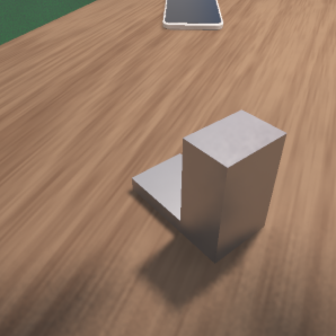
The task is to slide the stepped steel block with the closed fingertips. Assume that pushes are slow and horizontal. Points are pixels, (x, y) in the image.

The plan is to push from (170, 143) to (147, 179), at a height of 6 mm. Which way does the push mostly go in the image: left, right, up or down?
down

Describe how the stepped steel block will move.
It slides, and turns counterclockwise by about 15° (seen from above).
